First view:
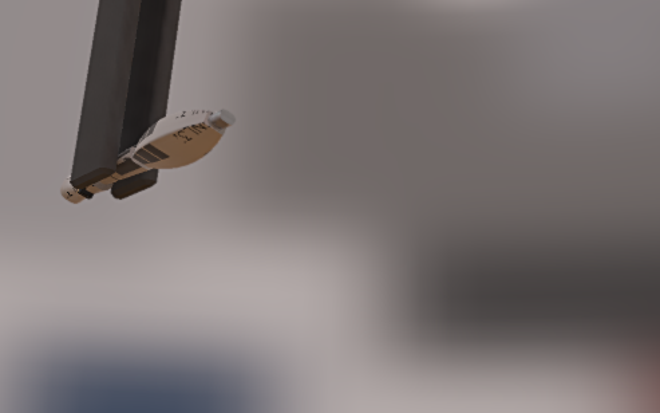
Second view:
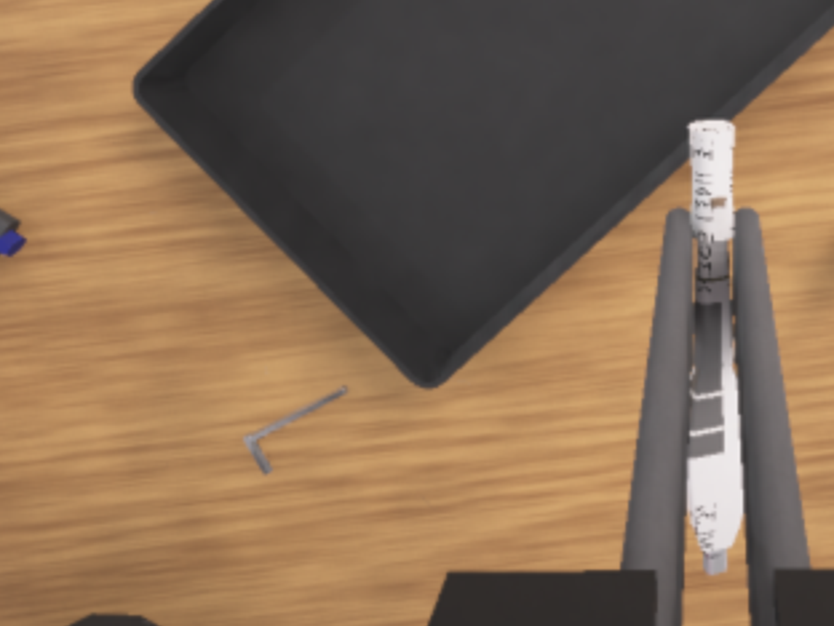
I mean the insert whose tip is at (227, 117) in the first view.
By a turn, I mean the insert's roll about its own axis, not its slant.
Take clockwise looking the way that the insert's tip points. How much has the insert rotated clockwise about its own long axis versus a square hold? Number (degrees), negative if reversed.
-17.0
